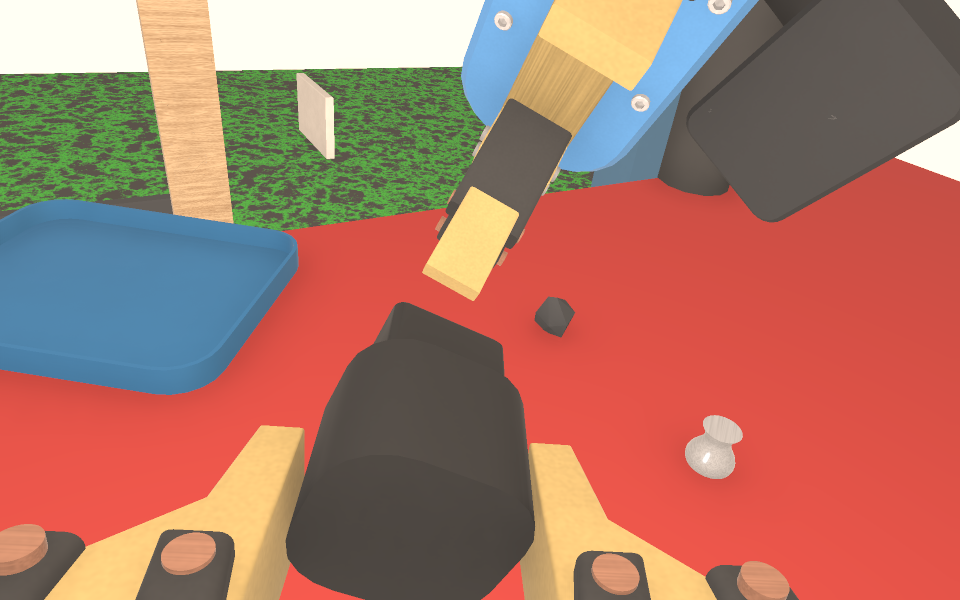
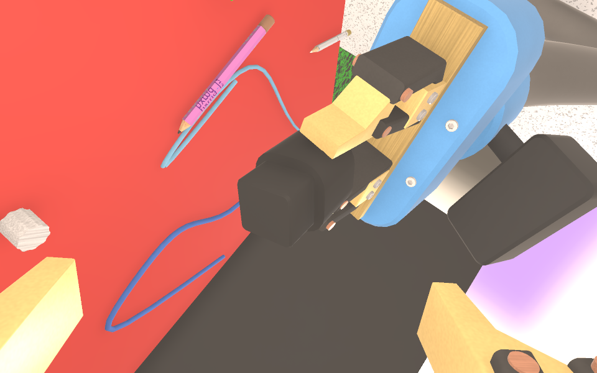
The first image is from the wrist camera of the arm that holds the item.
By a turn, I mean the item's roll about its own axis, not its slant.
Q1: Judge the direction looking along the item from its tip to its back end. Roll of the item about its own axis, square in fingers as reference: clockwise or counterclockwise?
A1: counterclockwise
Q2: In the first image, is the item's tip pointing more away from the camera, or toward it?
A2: away
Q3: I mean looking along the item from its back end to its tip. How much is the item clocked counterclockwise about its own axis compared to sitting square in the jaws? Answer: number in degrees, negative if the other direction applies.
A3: -22
